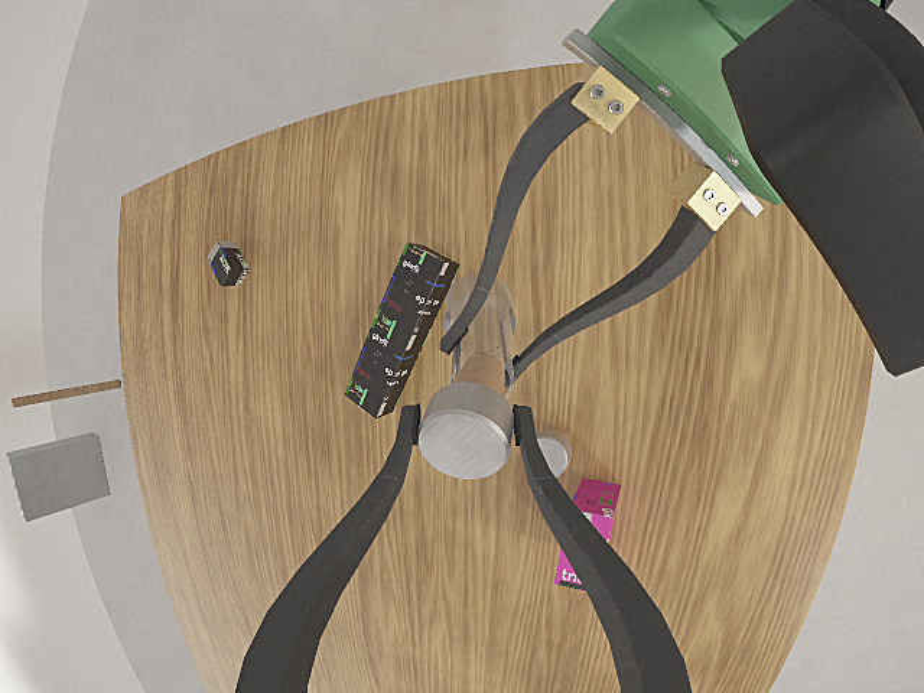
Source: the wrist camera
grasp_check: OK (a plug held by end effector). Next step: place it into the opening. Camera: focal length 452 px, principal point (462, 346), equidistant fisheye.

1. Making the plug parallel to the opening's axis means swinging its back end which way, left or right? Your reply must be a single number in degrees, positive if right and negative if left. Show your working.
Tip at (484, 370)
30 mm back along its center line: (469, 422)
If it were straight, that would be at (486, 423)
The difference has a component of 17.5 px left
At about 3.14 px/mm, that's 17.5 / 3.14 = 5.6 mm
Its back end leans asin(5.6 / 30) = 11° that way, so its tip points right
Answer: 11
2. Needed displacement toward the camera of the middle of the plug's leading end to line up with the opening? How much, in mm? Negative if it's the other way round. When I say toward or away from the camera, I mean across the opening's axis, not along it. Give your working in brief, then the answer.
Tip at (484, 370), opening at (482, 382)
Gap along the axis ≈ 3.8 mm
Pushed straight in, it lands at (483, 365)
Its miss has a component of 17.2 px toward the camera
Scale that way ≈ 2.15 px/mm
Offset = 17.2 / 2.15 = 8.0 mm
Answer: -8.0
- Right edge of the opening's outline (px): (510, 381)
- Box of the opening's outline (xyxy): [455, 359, 509, 404]
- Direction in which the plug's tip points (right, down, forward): [0.20, -0.50, 0.84]
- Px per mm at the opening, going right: 2.6
